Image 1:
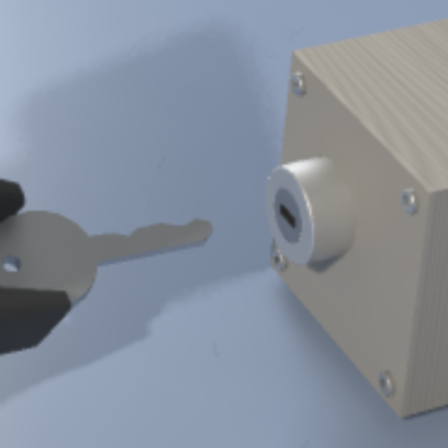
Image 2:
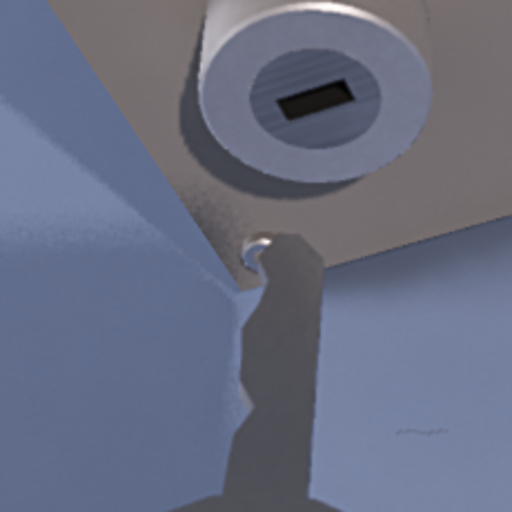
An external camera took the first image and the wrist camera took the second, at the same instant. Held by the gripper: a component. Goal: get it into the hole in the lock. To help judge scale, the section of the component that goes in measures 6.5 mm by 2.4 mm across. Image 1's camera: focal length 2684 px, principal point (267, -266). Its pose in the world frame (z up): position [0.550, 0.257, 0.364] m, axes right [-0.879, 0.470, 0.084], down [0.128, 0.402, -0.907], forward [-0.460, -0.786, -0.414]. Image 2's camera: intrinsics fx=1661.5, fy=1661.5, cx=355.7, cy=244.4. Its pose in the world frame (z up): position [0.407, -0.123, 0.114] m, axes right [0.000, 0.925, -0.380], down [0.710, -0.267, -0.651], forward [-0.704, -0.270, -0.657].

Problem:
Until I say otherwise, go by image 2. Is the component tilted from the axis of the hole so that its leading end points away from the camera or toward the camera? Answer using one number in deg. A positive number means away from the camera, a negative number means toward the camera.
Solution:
0

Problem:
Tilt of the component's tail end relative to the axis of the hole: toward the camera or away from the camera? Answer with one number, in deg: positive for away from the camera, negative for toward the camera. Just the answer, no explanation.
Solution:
0

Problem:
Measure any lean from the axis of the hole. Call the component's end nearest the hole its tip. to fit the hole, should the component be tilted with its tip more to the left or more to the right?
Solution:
left

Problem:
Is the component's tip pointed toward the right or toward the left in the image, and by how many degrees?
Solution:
Toward the right, 2°

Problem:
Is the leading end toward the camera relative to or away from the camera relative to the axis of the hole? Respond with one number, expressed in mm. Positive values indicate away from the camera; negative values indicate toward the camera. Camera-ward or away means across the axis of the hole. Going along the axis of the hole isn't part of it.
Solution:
1.0

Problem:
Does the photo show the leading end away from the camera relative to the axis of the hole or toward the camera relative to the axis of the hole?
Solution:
away

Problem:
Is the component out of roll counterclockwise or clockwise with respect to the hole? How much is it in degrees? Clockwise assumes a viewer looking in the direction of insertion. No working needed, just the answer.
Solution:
clockwise, 22°
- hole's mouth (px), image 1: (288, 215)
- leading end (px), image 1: (210, 228)
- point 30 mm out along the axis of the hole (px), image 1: (166, 245)
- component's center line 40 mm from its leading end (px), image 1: (41, 261)
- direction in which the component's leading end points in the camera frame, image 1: [0.89, -0.10, 0.44]
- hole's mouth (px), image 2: (315, 99)
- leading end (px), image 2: (288, 243)
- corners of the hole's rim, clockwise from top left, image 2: (274, 99), (344, 77), (356, 100), (287, 121)
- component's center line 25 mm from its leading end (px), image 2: (267, 472)
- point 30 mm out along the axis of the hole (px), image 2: (309, 337)
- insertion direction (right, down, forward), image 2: [0.00, -0.71, 0.70]
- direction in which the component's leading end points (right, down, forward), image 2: [0.04, -0.71, 0.71]
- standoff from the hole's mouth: 18.2 mm
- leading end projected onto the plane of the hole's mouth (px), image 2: (293, 107)
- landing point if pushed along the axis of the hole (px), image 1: (283, 210)

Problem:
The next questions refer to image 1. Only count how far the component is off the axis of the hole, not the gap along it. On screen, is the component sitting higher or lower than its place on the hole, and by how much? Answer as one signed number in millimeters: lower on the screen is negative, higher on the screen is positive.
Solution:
+1.4 mm
